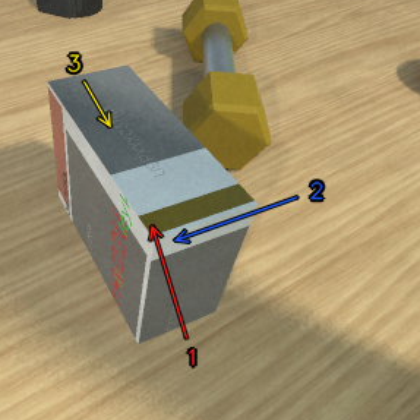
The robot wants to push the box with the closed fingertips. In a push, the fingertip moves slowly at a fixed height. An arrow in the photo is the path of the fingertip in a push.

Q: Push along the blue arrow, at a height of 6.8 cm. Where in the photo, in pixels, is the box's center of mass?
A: (132, 198)

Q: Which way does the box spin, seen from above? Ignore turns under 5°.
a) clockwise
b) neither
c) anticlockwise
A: a
